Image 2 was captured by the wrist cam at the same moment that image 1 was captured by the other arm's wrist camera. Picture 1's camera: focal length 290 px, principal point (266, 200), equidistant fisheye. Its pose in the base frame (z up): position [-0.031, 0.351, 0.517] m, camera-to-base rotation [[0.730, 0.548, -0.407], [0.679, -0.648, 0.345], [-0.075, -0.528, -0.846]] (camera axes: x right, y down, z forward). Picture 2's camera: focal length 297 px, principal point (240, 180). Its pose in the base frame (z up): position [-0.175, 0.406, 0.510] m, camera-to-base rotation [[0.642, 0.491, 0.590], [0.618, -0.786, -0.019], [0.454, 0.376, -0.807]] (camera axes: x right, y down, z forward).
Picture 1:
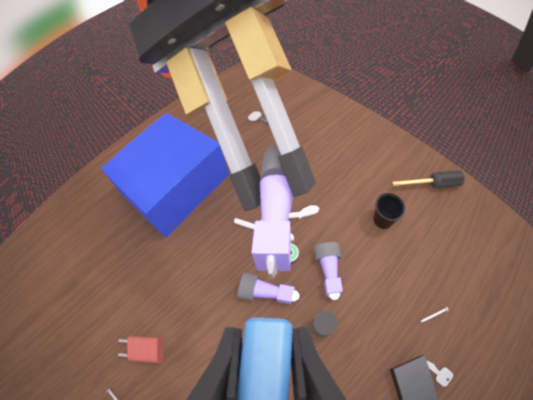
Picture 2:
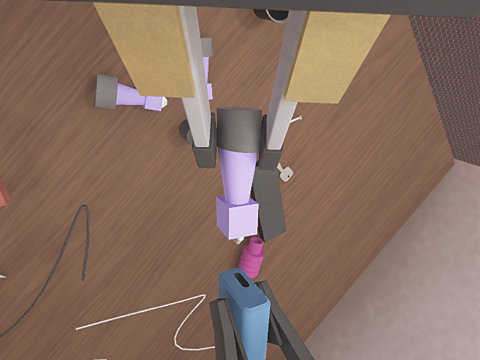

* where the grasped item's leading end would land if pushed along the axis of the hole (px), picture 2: (234, 280)
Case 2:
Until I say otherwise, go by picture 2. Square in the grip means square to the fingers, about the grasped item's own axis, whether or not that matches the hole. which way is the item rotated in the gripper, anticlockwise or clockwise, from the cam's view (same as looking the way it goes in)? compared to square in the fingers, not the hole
anticlockwise
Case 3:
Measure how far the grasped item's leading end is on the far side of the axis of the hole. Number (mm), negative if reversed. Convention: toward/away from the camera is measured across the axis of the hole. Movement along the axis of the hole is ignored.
-0.8
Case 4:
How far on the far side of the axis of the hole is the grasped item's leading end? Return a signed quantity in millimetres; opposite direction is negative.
-0.8
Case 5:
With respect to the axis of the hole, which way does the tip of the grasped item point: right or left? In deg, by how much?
1° right
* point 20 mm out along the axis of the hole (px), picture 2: (242, 249)
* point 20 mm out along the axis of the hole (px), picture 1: (278, 287)
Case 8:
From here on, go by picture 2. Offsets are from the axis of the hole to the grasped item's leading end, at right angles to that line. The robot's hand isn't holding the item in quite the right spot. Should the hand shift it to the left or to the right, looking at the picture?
It should shift it to the right.
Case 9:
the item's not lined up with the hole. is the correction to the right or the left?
to the right
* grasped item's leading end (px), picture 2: (236, 241)
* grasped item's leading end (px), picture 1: (270, 276)
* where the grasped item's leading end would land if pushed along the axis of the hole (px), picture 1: (266, 330)
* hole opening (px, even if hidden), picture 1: (275, 330)
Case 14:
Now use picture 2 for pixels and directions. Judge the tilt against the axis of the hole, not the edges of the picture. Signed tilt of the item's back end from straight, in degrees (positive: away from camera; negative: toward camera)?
+2°
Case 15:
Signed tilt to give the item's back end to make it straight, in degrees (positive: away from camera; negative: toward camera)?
-2°
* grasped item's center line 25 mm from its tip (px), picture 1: (274, 230)
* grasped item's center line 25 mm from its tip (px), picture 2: (236, 199)
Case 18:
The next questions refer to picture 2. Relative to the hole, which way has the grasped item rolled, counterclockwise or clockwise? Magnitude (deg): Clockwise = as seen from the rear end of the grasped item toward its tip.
4° clockwise
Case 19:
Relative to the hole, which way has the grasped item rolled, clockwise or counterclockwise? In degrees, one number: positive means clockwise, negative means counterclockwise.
4
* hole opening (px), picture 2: (241, 279)
